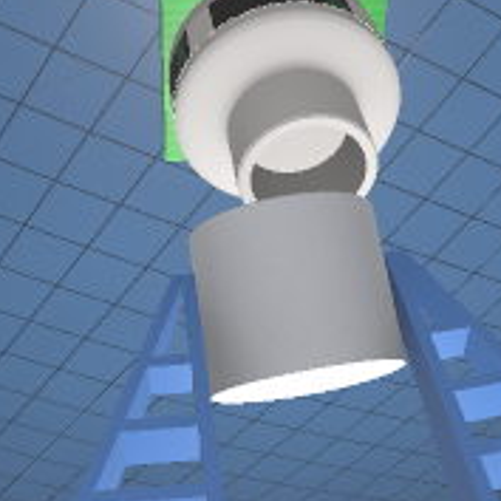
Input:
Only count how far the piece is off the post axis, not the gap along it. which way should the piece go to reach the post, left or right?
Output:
right

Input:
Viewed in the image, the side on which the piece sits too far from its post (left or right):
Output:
Left

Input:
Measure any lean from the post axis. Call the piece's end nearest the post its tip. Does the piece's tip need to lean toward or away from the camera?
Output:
It needs to lean away from the camera.

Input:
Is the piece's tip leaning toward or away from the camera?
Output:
It's leaning toward the camera.

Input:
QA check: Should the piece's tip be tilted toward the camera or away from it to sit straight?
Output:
The tip should be tilted 31° away from the camera.
